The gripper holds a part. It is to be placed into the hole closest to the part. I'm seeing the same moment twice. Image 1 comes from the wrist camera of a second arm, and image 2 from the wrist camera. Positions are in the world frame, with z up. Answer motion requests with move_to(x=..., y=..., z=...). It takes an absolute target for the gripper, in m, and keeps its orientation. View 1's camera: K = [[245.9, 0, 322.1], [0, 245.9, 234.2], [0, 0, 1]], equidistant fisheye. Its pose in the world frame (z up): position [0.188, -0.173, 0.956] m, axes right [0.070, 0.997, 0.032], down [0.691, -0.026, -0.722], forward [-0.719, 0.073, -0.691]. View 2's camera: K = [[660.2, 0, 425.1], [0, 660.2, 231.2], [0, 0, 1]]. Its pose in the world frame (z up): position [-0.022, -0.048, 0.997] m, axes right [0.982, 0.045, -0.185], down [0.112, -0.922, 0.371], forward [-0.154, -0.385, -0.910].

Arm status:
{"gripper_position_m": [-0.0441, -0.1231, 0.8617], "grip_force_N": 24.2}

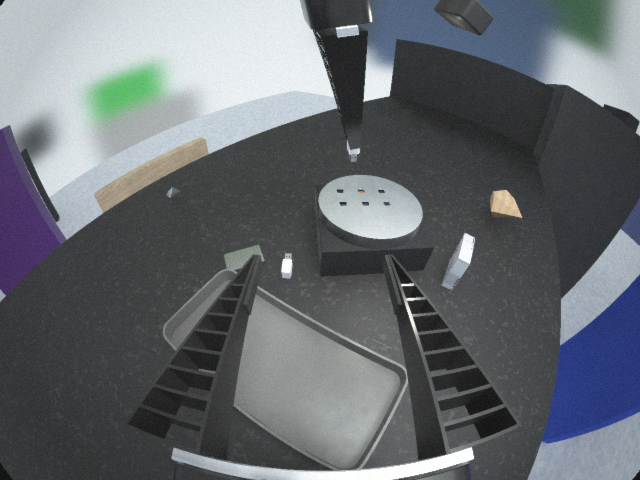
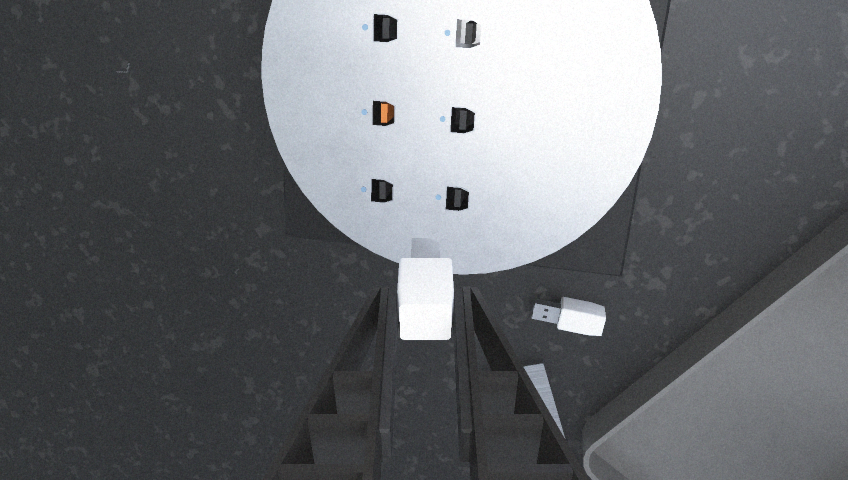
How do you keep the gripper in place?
move_to(x=-0.0441, y=-0.1231, z=0.8617)
